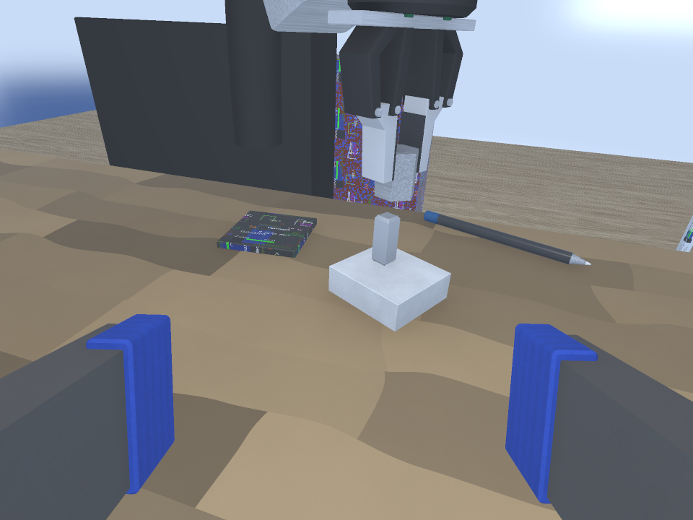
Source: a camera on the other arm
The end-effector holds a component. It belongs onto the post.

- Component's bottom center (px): [394, 194]
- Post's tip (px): [387, 215]
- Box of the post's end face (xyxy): [376, 211, 398, 219]
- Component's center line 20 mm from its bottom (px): [397, 165]
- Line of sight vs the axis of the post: 67°
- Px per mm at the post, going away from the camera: 0.6
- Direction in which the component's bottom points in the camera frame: [-0.04, 0.88, 0.48]
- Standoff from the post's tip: 13.1 mm
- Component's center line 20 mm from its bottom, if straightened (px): [397, 165]
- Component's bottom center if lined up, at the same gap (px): [389, 196]
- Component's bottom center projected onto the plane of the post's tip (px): [392, 213]
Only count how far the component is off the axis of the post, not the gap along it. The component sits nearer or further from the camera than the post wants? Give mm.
Further, 4.3 mm.
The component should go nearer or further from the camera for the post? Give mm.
Nearer, 4.3 mm.
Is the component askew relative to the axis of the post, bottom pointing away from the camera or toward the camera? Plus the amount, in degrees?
0°
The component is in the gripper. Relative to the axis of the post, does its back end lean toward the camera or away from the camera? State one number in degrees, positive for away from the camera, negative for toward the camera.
0
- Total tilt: 0°
